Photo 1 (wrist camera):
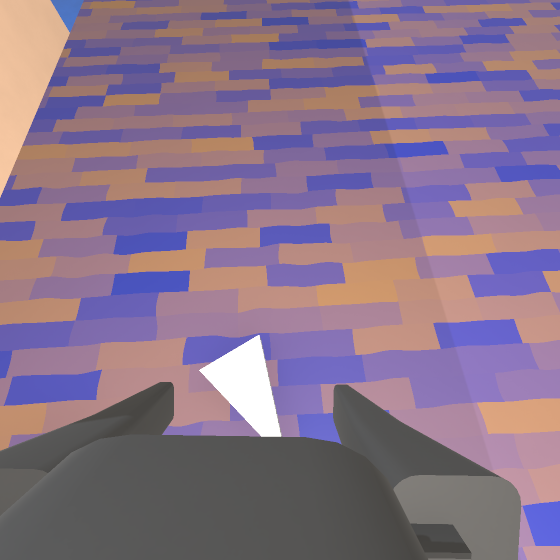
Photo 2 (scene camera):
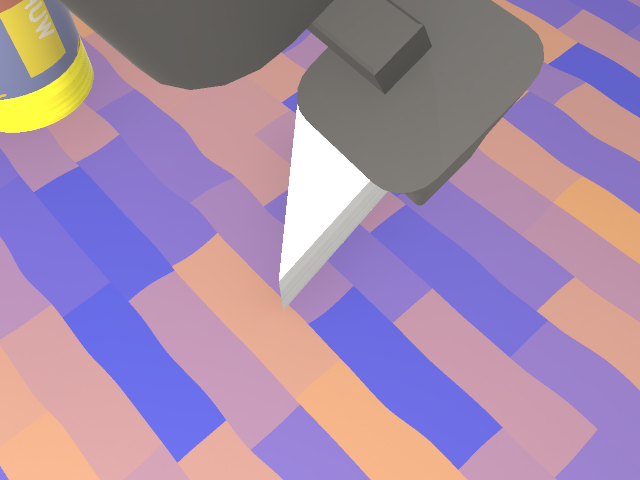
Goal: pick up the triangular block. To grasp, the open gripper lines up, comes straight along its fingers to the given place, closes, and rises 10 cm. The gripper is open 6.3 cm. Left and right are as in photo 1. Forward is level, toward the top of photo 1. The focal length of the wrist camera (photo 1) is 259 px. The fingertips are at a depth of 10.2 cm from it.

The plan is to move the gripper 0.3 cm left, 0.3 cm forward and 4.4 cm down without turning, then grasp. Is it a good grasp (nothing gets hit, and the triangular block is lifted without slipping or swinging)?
Yes.
